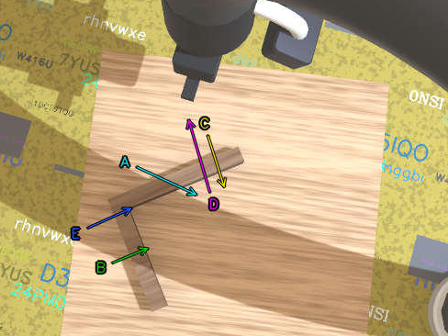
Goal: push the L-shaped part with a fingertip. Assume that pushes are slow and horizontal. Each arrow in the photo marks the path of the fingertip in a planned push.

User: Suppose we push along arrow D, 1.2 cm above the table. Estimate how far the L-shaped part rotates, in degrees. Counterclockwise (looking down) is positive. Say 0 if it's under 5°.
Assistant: 35
